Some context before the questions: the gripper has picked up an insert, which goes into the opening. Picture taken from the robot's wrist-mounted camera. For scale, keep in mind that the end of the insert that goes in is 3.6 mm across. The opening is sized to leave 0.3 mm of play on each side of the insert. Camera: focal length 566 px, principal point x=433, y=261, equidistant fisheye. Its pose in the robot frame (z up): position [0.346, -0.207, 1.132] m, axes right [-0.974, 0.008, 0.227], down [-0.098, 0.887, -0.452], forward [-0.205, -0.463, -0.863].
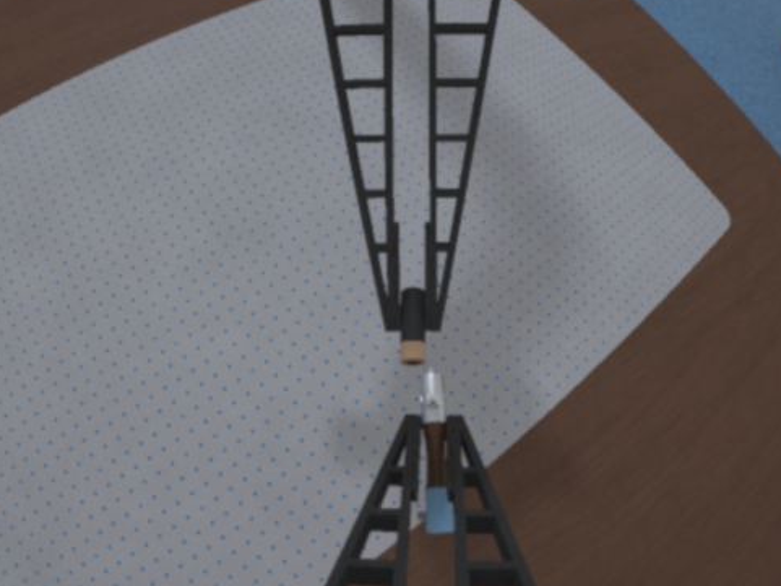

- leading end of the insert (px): x=430, y=361
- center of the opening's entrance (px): x=412, y=362
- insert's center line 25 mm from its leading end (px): x=435, y=443
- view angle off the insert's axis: 68 degrees
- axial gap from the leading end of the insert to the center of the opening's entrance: 1.3 mm
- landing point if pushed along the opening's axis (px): x=430, y=357

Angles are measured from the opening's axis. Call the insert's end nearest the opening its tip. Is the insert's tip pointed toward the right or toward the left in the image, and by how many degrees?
Toward the left, 3°

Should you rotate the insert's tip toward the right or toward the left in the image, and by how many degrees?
Toward the right, 3°

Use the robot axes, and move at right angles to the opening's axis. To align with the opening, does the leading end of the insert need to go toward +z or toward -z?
-z

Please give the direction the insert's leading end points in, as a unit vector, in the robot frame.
[0.03, -1.00, -0.09]

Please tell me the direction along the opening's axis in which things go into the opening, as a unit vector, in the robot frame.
[0.00, -1.00, 0.00]

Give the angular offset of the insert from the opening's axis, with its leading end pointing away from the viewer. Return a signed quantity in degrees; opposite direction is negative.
5

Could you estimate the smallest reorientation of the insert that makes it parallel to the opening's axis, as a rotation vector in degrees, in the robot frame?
[-5, 0, -2]

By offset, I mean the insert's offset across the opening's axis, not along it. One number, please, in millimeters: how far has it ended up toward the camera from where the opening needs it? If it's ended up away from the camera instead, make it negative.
+5.2 mm

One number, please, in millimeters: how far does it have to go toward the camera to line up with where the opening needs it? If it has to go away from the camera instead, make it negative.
-5.2 mm

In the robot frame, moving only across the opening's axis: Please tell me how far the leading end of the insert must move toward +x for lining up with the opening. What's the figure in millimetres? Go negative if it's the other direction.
4.1
